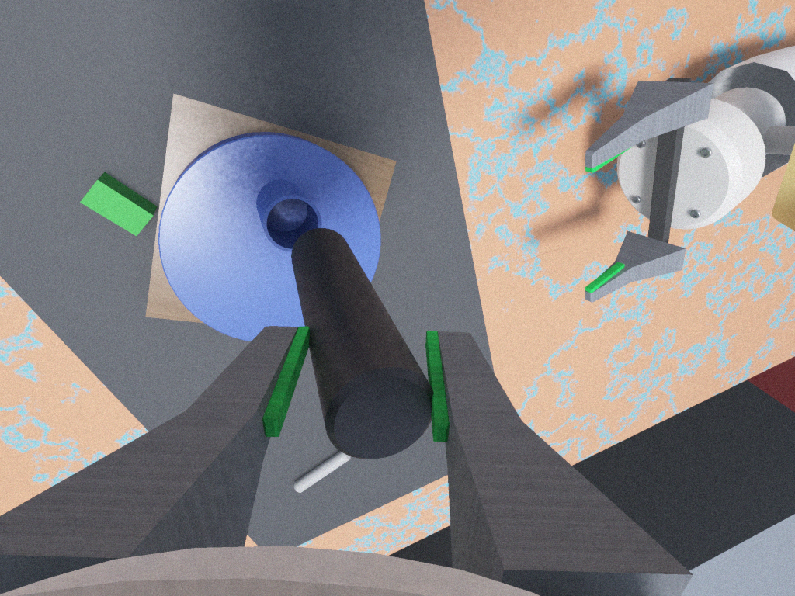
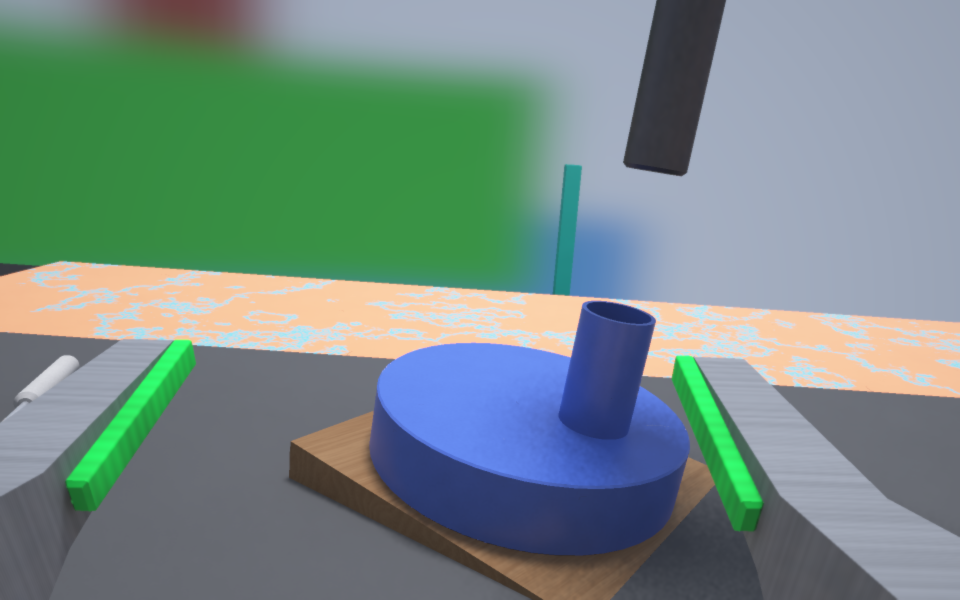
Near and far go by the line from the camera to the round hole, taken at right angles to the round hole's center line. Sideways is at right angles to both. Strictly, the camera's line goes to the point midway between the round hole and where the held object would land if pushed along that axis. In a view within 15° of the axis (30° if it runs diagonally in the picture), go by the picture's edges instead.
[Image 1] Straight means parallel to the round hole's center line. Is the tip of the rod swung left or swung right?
It's swung right.
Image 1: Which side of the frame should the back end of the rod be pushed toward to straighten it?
Right
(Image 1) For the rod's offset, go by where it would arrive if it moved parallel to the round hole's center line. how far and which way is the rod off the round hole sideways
2.9 mm right
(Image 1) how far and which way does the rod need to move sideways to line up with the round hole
2.9 mm left
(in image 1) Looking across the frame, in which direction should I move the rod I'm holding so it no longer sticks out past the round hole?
To the left.
